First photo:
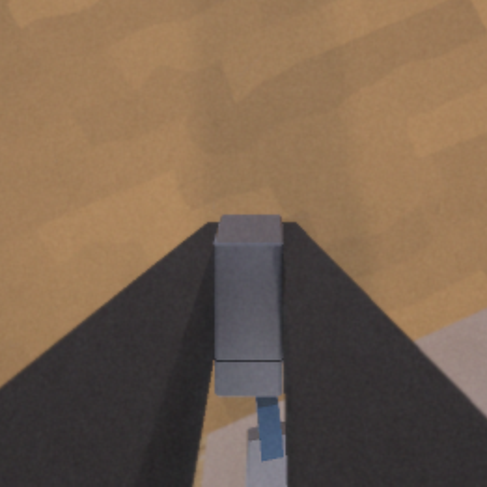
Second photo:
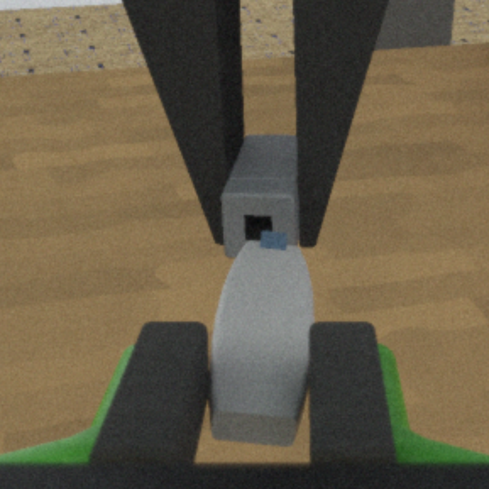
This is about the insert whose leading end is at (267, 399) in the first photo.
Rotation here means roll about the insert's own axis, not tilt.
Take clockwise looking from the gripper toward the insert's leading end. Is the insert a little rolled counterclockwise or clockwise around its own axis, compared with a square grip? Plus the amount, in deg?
clockwise, 6.5°
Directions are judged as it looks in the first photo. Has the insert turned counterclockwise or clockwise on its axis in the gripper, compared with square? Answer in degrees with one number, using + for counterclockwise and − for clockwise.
6.5
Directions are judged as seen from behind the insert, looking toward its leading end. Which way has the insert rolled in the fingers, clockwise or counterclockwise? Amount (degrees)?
clockwise, 6.5°
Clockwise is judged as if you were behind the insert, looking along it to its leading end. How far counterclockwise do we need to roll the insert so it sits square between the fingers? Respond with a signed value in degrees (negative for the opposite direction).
6.5
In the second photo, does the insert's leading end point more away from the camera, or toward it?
away
